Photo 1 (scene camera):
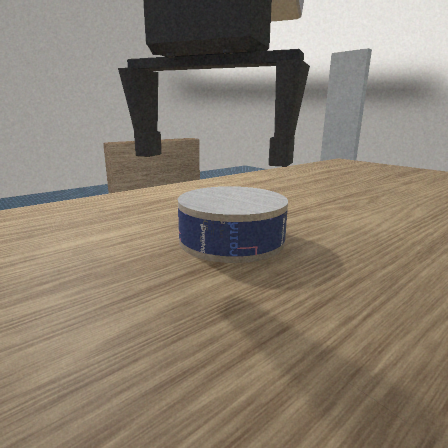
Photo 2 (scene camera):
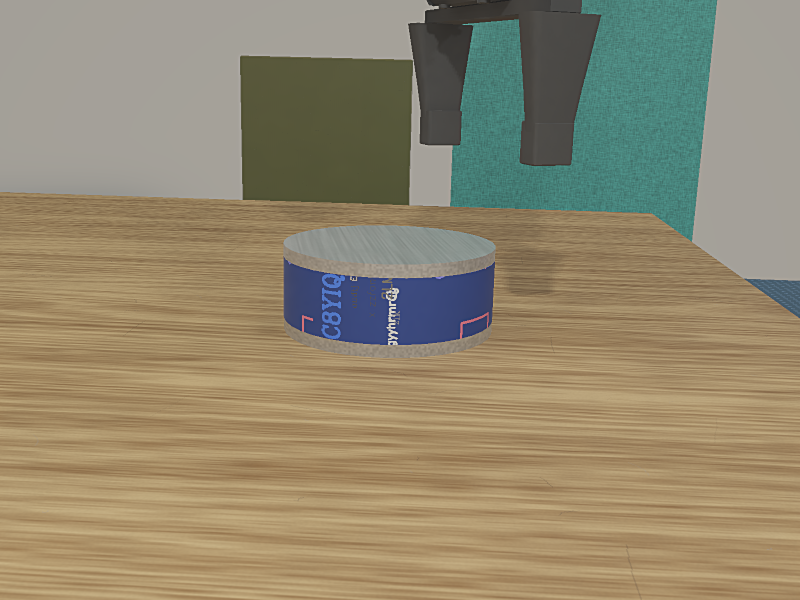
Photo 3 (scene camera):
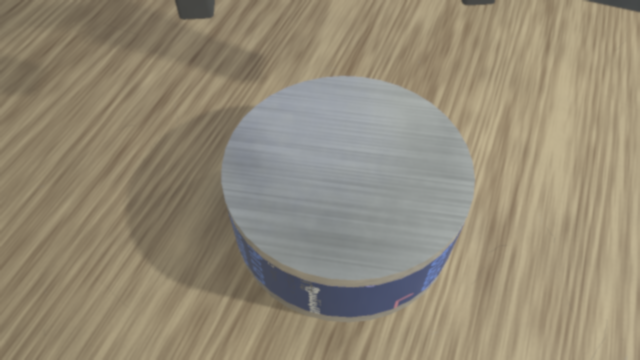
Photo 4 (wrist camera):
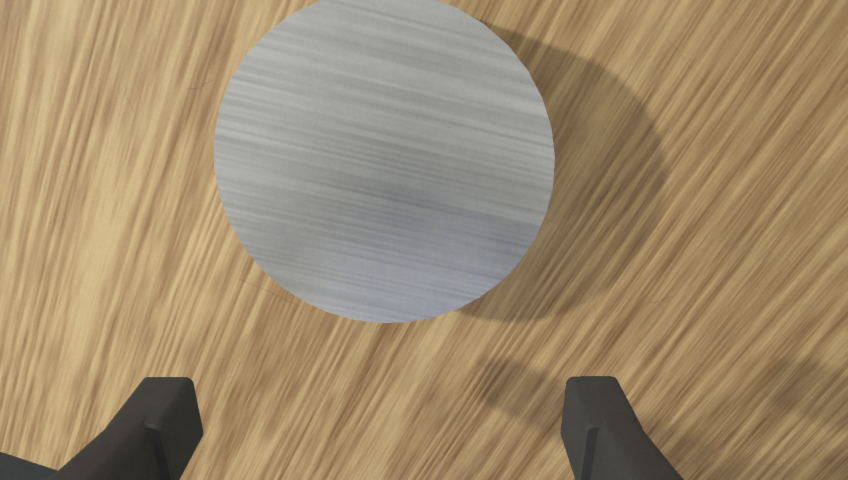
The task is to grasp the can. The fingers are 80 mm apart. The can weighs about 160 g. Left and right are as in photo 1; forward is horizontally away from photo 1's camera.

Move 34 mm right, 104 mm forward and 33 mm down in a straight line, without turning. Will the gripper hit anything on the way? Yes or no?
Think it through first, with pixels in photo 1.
Path of the gripper's tip: (209, 159) to (250, 178)
Height above the table: 70 mm to 38 mm
Nothing is in the way.
Answer: No
